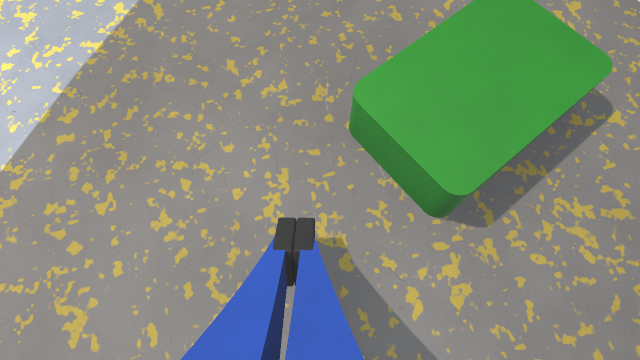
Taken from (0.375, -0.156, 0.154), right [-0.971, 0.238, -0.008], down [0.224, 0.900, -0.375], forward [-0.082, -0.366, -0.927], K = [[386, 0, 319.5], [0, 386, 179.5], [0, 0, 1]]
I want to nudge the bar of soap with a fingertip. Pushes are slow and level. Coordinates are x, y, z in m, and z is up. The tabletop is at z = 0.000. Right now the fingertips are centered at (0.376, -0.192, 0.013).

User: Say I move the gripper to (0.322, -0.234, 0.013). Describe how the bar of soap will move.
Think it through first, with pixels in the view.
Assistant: The push goes from (297, 234) to (401, 109).
In the view, it goes mostly up.
The center of mass is at (472, 96).
The push's line passes left of the center of mass.
Pushing up, left of the center of mass, turns it clockwise.
Answer: It slides, and turns clockwise by about 10° (seen from above).

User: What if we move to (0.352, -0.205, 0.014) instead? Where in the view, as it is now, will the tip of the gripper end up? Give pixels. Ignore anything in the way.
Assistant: (350, 187)

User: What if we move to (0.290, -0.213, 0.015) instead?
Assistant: (493, 133)

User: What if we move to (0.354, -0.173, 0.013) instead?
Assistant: (369, 269)
